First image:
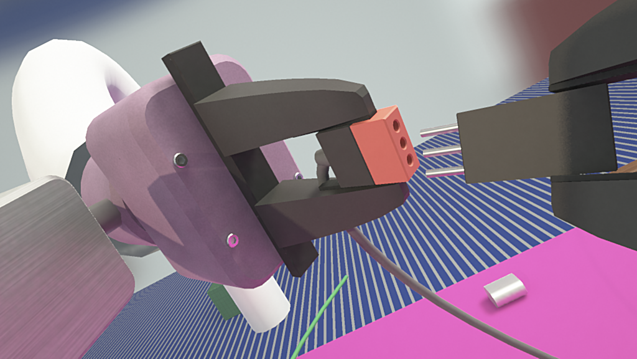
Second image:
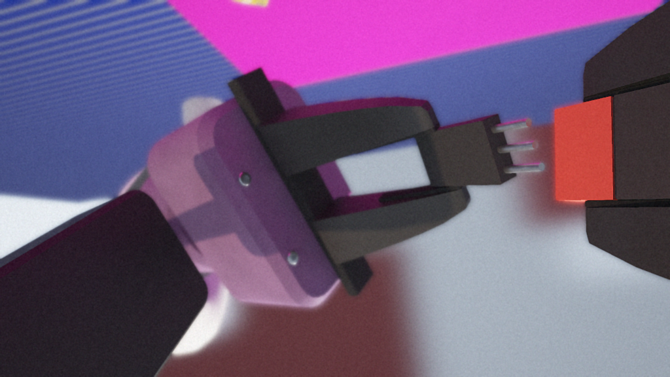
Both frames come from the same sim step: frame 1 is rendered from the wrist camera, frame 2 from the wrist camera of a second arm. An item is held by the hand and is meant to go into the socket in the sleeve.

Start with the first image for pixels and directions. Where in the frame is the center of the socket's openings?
(403, 143)
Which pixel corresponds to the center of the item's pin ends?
(424, 153)
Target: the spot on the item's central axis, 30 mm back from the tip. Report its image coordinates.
(567, 133)
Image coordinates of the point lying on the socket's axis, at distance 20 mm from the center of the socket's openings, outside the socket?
(482, 129)
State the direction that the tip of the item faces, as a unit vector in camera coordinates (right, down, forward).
[-0.79, 0.10, 0.61]
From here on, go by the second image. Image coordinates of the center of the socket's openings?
(565, 156)
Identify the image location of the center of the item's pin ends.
(535, 144)
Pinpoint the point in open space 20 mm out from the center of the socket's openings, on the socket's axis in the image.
(486, 165)
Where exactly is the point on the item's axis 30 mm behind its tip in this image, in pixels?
(444, 155)
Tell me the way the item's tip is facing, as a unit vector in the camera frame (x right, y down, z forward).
[0.40, 0.00, -0.92]
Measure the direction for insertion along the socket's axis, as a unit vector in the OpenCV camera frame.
[0.48, -0.05, -0.88]
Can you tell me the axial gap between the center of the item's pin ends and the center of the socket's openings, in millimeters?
5 mm
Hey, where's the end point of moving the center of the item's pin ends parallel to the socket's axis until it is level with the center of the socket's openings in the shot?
(560, 141)
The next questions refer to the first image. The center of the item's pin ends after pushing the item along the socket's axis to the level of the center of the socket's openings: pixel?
(405, 156)
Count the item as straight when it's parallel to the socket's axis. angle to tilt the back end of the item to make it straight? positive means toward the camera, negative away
+6°
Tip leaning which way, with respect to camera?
Toward the camera.
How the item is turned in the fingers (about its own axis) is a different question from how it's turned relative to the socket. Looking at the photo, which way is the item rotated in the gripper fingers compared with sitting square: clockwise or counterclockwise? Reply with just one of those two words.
counterclockwise
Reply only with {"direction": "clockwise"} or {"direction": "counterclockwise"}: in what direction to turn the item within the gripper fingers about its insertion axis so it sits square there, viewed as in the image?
{"direction": "clockwise"}
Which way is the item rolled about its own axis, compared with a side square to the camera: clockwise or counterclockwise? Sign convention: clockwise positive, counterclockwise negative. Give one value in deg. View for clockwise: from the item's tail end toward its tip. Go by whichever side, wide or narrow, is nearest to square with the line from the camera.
-1
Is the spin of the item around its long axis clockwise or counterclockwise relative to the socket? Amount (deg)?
Clockwise, 25°
